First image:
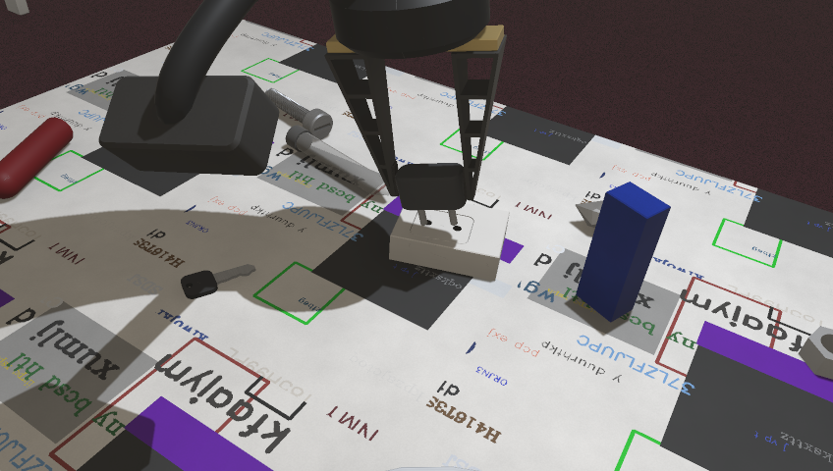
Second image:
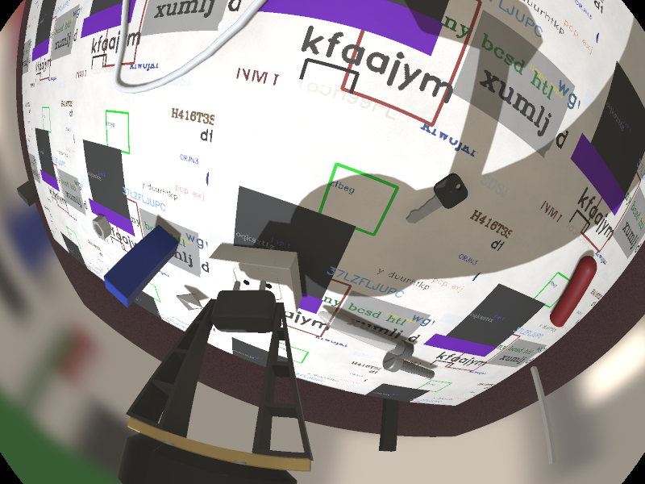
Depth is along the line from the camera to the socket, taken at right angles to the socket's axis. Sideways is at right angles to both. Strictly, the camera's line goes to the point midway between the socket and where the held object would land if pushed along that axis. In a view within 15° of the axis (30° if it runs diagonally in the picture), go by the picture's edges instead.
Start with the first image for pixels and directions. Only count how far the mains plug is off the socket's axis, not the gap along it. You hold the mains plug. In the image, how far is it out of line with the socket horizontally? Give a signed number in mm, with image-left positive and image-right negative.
+2 mm
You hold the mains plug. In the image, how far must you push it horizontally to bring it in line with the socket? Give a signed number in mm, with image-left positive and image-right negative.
-2 mm
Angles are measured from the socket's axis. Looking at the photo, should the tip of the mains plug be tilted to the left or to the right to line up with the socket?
To the left.
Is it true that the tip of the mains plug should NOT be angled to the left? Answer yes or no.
no
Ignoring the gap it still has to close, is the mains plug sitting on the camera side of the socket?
Yes
